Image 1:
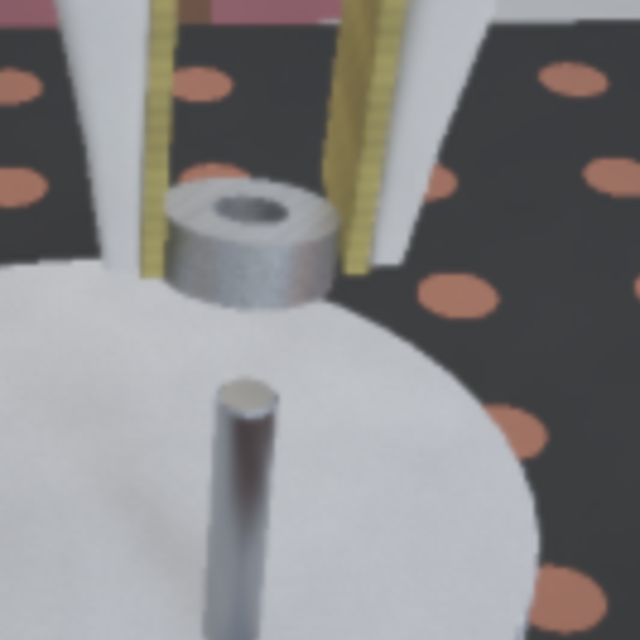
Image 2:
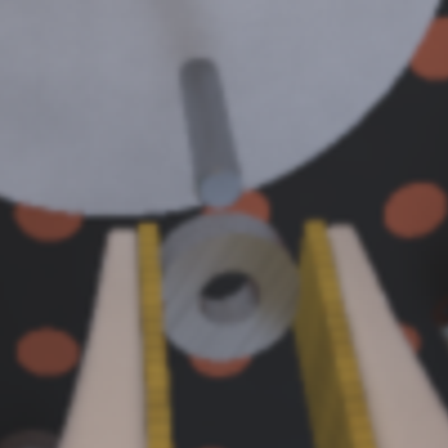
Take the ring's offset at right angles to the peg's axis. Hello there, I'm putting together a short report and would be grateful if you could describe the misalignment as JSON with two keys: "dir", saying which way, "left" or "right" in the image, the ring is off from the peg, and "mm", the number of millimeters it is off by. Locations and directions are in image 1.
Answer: {"dir": "left", "mm": 1.2}

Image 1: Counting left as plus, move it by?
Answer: -1.2 mm

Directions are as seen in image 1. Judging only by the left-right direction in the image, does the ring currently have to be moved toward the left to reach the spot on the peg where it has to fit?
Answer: No

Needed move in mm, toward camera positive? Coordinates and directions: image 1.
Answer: -2.5 mm

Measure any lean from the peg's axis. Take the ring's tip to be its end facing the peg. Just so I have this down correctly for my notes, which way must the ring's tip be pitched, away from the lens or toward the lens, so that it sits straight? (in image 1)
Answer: Away
